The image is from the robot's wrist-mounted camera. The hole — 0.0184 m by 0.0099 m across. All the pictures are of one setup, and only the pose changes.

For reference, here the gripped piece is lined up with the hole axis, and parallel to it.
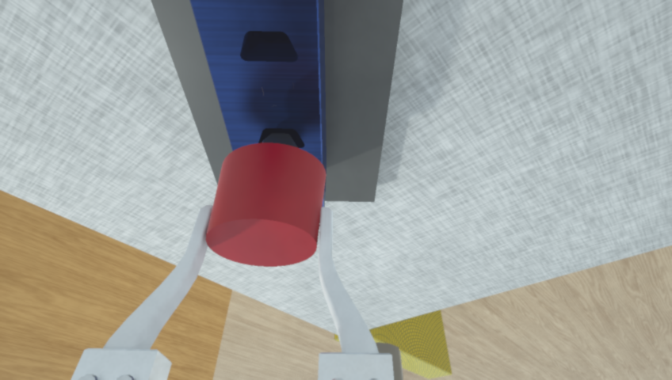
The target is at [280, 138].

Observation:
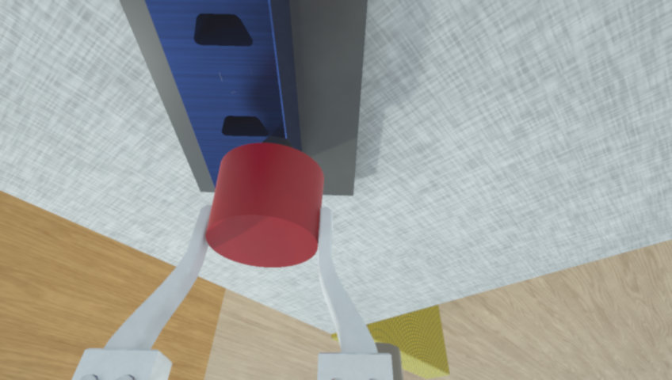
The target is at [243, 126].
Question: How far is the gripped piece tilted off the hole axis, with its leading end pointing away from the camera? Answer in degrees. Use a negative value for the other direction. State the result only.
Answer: +3.6
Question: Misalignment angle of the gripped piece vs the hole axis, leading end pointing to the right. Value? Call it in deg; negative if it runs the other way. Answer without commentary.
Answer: -1.3
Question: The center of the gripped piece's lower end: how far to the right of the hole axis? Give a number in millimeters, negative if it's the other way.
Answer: +14.0
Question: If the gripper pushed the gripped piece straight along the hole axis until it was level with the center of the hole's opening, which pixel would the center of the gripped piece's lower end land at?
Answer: [278, 138]

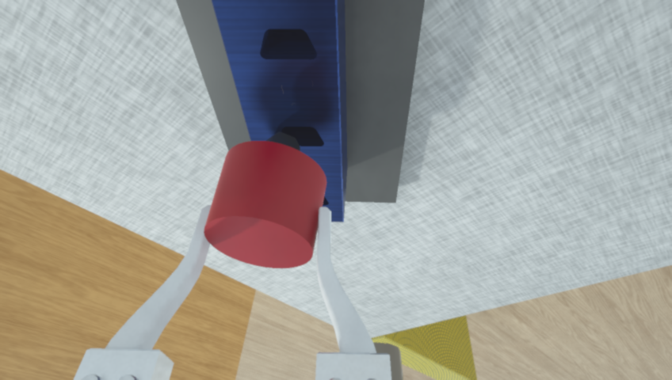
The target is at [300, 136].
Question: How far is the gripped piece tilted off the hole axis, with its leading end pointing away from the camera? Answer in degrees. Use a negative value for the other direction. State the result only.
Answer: 0.0
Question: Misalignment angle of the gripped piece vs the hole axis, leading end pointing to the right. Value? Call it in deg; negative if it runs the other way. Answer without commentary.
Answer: 0.0
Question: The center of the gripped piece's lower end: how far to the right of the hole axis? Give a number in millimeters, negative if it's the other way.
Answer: -5.3
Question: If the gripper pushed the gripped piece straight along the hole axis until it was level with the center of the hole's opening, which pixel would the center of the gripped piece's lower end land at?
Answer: [286, 136]

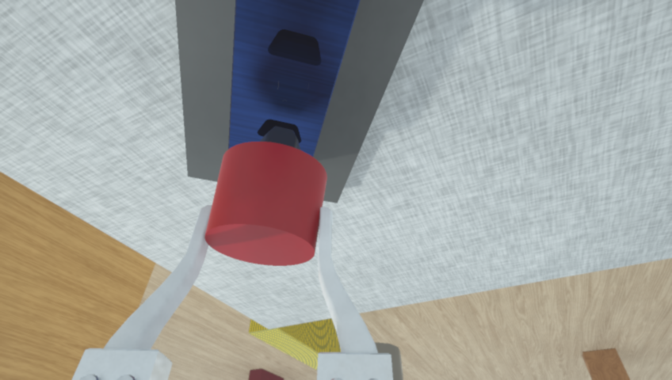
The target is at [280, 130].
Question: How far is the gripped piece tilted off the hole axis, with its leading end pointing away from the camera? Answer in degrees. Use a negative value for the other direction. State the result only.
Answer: -5.5
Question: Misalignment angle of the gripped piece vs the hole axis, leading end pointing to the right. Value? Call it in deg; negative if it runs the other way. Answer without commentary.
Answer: +0.9
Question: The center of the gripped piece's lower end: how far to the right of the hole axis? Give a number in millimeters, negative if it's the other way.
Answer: +1.1
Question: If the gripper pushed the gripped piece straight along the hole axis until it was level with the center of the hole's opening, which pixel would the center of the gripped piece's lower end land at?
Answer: [285, 119]

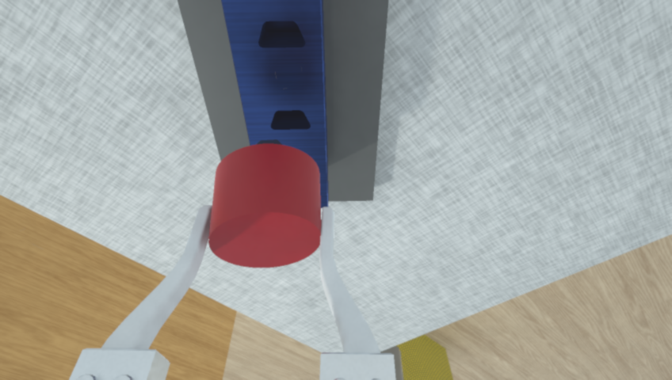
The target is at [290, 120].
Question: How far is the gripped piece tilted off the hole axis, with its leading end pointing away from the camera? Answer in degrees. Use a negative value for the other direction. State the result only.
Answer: -1.9
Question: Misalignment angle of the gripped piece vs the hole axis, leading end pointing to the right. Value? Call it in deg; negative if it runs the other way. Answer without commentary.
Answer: -6.0
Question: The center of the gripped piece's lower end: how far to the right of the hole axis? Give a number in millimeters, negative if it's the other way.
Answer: -6.5
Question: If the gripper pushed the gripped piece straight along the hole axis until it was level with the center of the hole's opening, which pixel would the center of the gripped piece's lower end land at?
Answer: [276, 114]

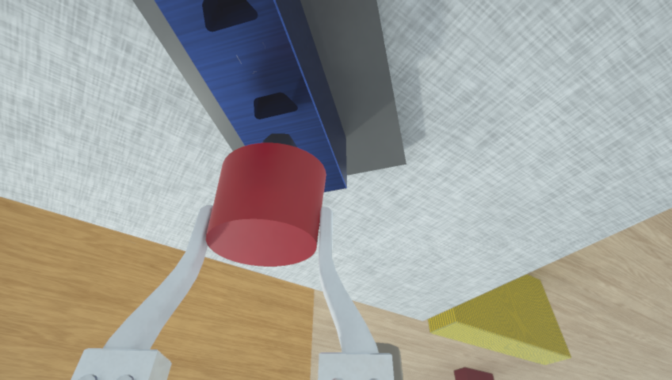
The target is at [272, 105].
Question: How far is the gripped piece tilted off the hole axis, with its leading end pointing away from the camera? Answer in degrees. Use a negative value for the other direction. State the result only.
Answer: -0.5
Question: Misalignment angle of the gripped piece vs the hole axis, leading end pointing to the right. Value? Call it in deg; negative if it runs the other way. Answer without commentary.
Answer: +0.6
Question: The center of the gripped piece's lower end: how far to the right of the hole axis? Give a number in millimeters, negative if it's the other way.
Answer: +5.2
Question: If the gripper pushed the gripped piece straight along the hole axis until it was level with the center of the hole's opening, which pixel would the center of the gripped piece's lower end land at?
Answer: [283, 121]

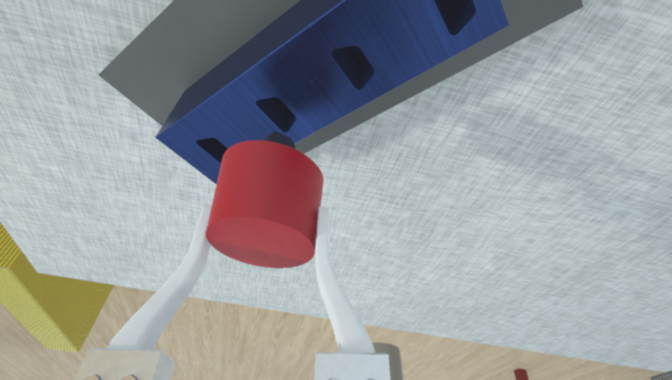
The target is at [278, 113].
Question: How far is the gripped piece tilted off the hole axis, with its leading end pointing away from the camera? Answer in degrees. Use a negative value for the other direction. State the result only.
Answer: -1.3
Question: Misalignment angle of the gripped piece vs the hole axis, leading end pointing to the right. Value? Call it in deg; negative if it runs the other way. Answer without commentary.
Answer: -3.1
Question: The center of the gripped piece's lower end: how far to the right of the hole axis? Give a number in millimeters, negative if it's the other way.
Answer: +3.3
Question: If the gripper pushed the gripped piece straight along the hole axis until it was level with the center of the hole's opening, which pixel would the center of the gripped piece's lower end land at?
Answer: [285, 119]

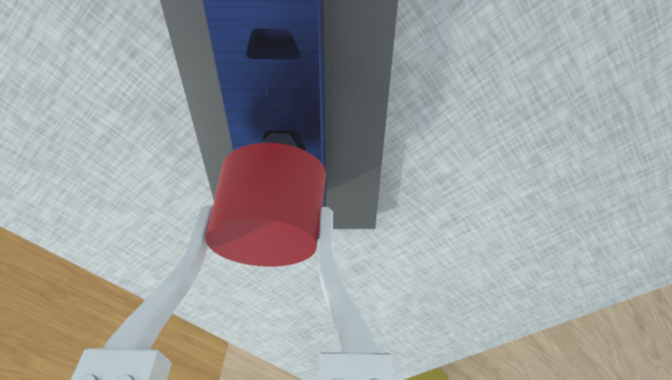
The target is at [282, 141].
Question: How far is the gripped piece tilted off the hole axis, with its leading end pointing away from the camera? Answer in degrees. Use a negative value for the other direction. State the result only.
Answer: -10.7
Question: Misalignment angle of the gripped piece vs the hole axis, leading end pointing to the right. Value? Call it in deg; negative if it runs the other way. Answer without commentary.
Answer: -2.7
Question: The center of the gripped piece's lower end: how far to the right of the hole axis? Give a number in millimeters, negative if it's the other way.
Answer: -0.8
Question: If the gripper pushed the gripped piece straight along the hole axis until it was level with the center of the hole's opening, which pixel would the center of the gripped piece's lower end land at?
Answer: [281, 135]
